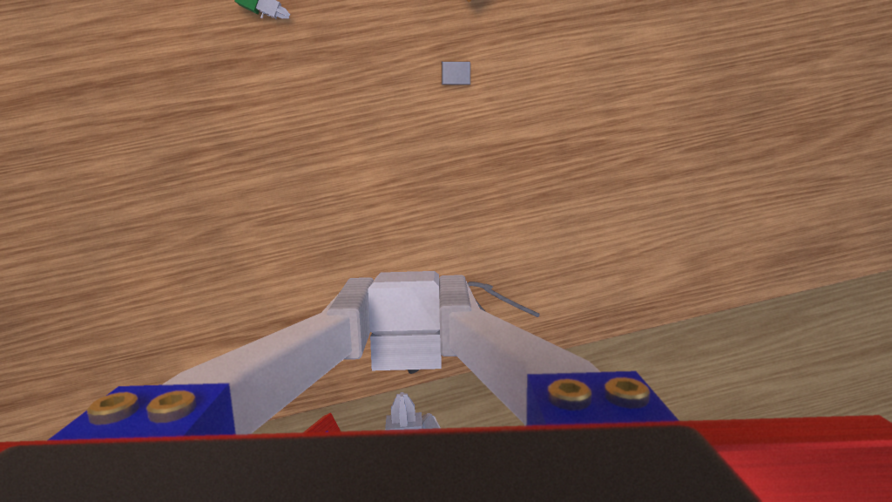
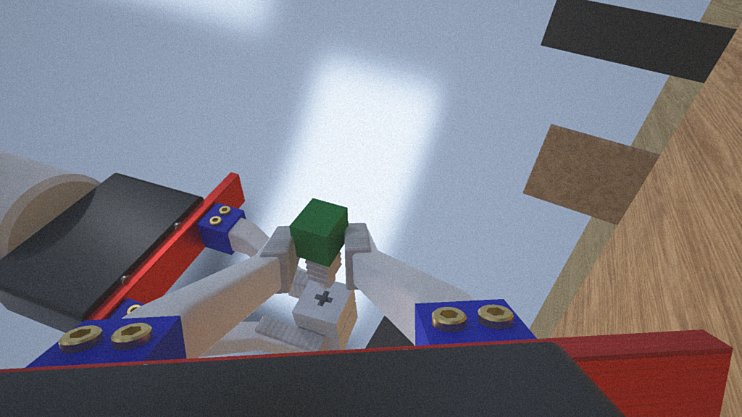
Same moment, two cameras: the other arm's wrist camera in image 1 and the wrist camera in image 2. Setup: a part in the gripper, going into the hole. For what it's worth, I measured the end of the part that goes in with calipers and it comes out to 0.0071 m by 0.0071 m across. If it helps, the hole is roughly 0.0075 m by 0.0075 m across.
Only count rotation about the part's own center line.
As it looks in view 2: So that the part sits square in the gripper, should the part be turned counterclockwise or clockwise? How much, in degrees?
26° counterclockwise
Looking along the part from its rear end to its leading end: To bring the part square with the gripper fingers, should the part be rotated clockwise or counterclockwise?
Counterclockwise
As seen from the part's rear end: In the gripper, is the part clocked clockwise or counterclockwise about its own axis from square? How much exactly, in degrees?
26° clockwise
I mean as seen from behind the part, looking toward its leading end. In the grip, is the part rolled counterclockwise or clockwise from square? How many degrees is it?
26° clockwise
